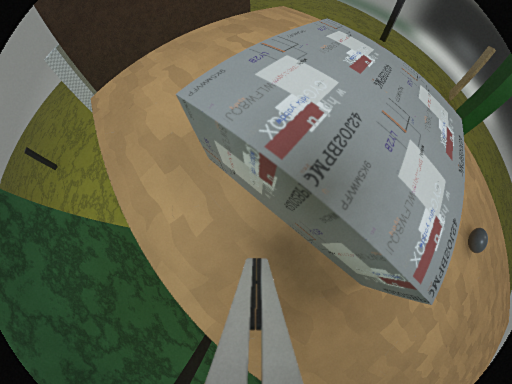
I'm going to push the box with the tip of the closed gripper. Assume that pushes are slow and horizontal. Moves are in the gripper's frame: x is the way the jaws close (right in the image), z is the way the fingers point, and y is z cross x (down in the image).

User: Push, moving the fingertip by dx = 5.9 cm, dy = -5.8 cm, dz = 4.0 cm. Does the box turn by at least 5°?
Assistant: No

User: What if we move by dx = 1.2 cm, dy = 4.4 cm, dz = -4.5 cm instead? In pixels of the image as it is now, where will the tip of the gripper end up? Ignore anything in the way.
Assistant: (277, 371)

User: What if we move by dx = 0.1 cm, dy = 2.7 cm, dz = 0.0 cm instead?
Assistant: (257, 294)

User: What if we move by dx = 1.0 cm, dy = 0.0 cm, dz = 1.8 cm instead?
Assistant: (274, 242)

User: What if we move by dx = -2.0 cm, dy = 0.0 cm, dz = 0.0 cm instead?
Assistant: (219, 259)

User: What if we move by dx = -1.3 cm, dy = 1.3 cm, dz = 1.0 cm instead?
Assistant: (235, 265)

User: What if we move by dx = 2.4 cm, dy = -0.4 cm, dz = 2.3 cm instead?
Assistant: (296, 231)

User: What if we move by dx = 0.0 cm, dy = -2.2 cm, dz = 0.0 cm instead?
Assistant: (257, 224)

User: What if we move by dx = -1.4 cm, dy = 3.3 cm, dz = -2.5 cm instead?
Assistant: (229, 332)
